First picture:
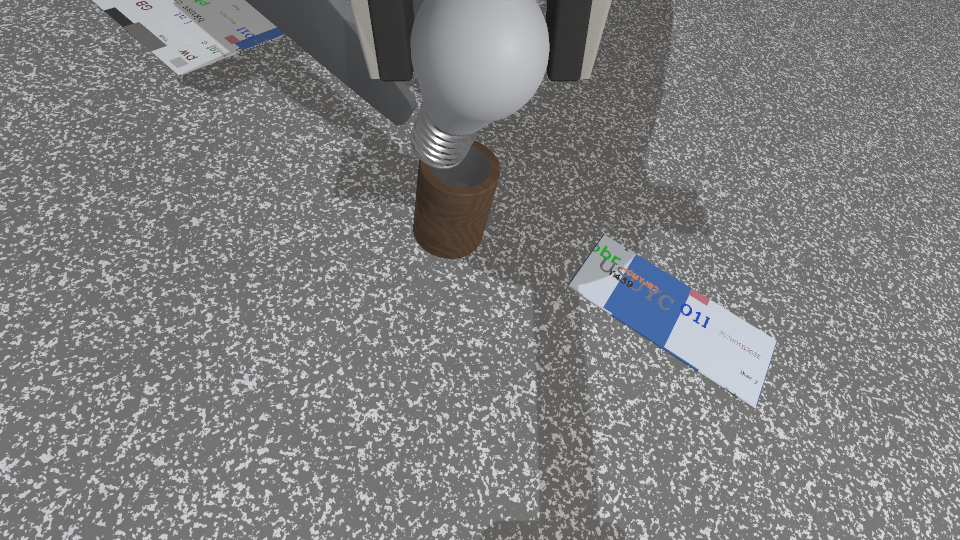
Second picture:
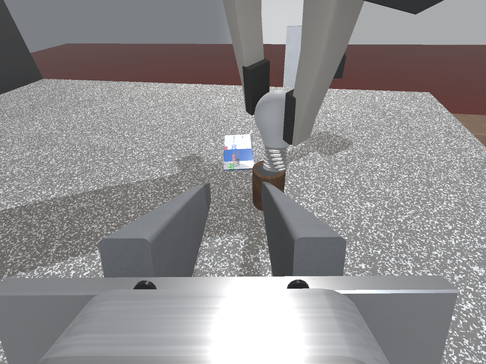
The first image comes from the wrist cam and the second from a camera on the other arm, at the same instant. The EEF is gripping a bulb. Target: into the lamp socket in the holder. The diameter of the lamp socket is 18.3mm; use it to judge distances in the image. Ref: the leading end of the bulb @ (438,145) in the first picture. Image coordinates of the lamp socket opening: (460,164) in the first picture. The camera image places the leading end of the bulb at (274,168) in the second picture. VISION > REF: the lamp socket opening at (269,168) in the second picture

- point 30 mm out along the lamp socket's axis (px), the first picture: (477,75)
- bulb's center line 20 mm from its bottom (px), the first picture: (458,99)
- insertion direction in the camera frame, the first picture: [-0.17, 0.54, 0.82]
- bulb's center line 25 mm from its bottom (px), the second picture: (277,132)
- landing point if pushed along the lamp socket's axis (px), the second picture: (274,173)
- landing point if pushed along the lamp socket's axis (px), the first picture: (436,158)
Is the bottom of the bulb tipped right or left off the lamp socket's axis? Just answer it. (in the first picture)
left
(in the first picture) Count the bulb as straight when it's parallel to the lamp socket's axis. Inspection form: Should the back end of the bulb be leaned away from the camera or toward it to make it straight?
The back end should be leaned 9.9° away from the camera.
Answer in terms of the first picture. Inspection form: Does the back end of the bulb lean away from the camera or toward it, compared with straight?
The back end leans 9.9° toward the camera.
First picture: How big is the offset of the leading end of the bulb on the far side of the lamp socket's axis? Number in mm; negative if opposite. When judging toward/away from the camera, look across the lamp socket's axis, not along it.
0.6
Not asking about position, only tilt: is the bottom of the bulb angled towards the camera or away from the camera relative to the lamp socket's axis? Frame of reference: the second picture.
towards
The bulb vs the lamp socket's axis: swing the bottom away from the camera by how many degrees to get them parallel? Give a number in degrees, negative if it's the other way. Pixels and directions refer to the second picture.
14.5
